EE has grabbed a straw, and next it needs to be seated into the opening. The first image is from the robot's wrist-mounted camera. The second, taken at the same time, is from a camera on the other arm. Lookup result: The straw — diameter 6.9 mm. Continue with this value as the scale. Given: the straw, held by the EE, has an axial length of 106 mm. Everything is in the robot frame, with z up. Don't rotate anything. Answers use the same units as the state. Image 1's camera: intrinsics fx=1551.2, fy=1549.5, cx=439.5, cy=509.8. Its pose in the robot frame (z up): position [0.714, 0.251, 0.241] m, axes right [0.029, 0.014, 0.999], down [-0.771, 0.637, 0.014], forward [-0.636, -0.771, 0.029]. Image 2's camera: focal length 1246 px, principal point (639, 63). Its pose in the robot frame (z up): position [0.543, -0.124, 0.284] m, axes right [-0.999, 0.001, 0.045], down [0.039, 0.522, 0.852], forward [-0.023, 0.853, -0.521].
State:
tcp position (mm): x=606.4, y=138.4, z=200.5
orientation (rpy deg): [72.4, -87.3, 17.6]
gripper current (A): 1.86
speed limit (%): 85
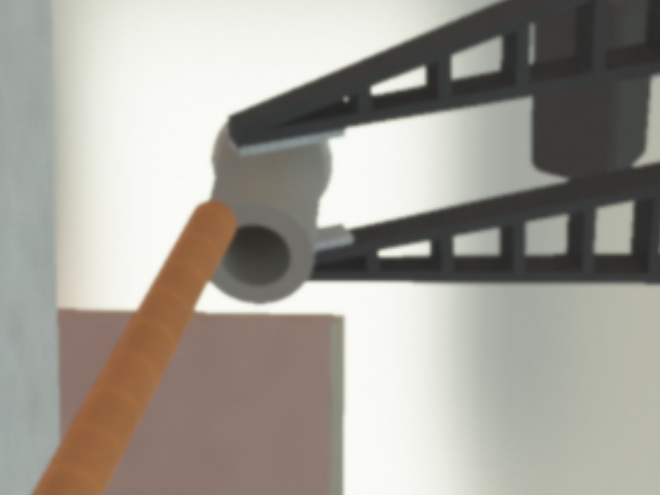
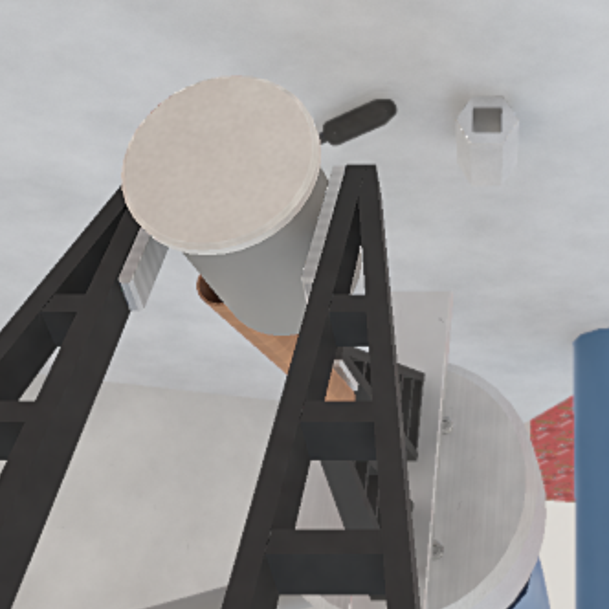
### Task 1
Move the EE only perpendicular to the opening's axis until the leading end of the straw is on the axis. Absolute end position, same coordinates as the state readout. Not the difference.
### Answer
x=592.2, y=138.5, z=204.6
